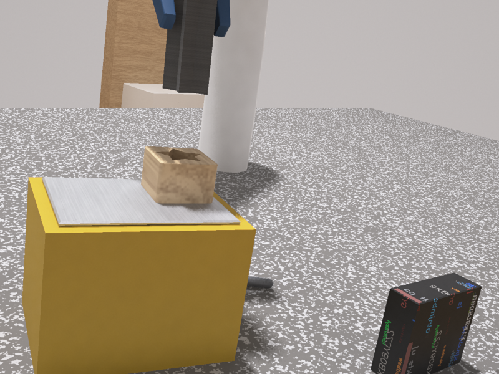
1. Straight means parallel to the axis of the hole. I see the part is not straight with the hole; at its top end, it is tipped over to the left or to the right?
It is tipped to the left.
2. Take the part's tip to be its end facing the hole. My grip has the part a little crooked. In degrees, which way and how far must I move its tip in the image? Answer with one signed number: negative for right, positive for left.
2°
